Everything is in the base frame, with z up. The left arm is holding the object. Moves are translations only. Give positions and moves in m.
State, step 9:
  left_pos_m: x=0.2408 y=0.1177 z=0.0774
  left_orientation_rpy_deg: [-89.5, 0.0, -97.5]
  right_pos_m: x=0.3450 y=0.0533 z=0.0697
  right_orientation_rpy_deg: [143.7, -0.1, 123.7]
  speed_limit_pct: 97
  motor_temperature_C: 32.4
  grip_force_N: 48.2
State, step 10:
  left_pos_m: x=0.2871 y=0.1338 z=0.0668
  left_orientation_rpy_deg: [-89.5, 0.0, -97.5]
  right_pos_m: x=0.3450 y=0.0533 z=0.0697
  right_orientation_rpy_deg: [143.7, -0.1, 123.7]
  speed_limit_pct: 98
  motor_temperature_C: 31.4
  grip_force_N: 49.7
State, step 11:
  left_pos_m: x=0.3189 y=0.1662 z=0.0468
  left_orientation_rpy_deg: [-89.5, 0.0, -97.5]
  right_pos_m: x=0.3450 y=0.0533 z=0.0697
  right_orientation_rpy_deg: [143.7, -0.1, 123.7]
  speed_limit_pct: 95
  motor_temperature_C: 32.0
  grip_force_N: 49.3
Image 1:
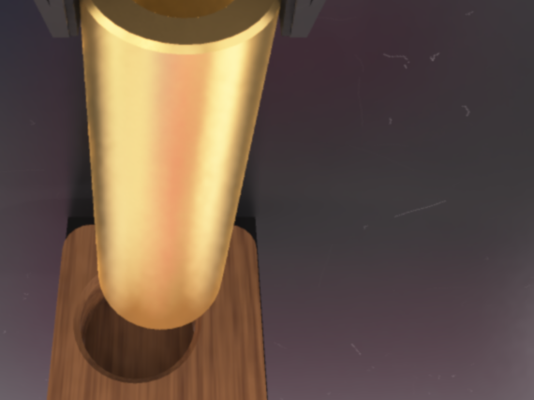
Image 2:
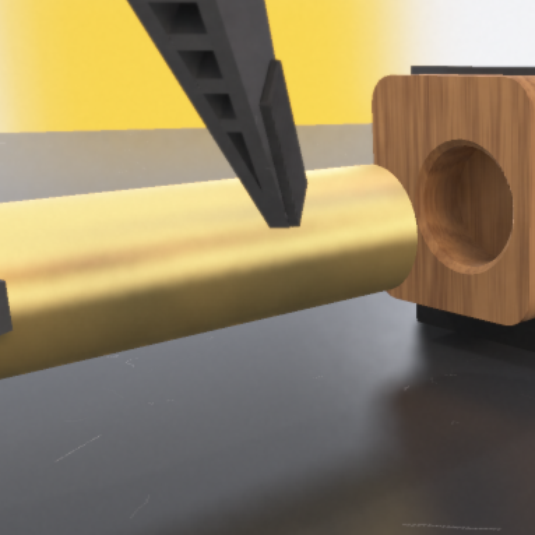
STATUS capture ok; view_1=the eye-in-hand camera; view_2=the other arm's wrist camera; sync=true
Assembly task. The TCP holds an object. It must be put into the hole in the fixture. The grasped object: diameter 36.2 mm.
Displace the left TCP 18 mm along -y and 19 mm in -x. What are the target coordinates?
x=0.2999 y=0.1482 z=0.0468
